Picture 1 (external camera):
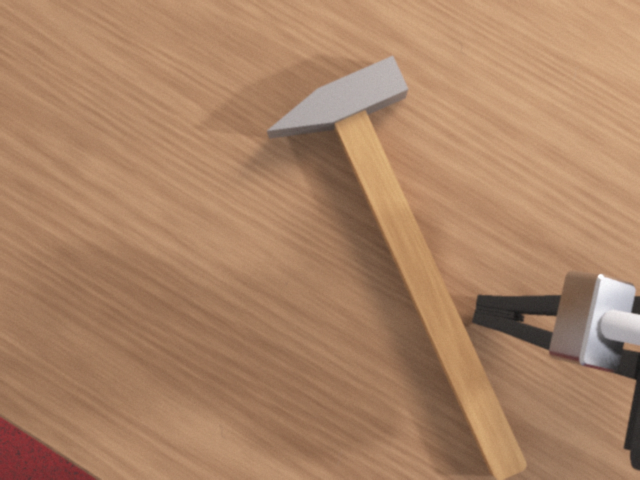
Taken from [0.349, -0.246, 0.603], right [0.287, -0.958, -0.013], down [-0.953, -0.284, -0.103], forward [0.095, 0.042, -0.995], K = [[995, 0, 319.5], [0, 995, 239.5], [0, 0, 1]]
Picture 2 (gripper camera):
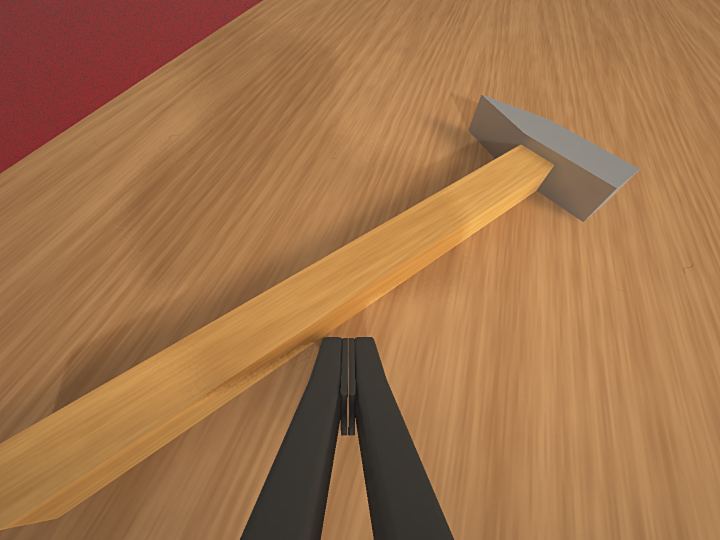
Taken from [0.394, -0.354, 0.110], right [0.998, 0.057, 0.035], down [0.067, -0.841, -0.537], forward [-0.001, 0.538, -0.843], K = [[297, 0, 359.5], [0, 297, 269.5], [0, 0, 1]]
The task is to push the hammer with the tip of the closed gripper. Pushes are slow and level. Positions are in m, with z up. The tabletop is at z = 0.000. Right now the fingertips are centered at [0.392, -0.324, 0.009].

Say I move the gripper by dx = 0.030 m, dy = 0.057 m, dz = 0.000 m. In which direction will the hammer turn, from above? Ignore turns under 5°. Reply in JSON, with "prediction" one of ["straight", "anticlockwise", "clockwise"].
{"prediction": "clockwise"}

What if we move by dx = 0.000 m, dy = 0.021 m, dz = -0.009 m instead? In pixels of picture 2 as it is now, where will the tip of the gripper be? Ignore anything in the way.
[352, 310]

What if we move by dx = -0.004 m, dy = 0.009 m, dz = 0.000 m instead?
[339, 330]

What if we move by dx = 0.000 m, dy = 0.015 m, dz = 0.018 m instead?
[352, 291]

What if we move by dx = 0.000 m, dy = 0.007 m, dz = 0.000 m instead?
[349, 336]
